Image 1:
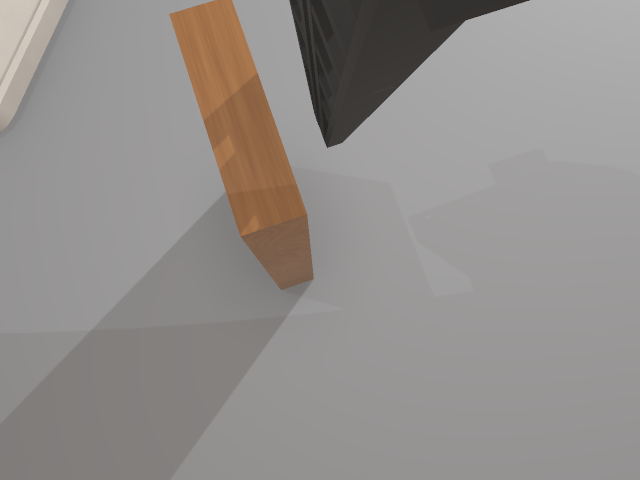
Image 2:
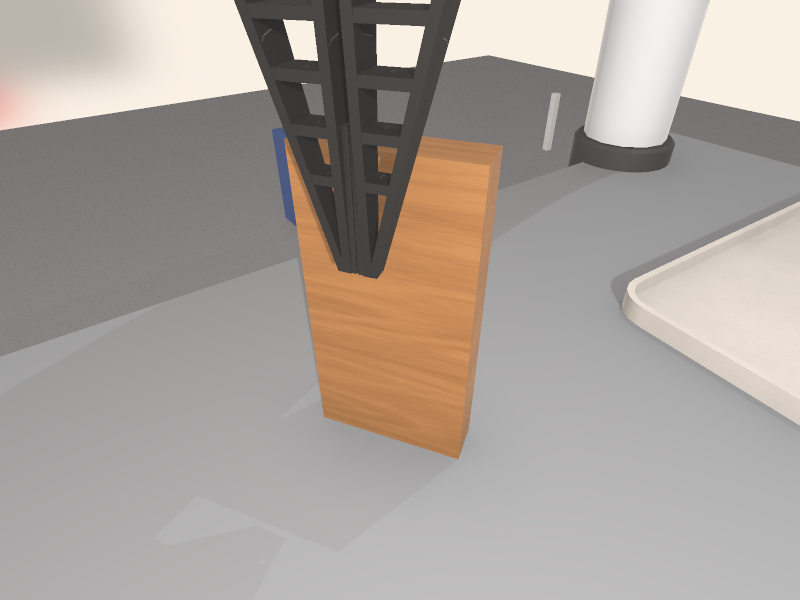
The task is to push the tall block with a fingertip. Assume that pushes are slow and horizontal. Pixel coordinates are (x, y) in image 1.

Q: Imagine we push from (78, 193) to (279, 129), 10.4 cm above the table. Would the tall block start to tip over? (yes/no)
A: yes
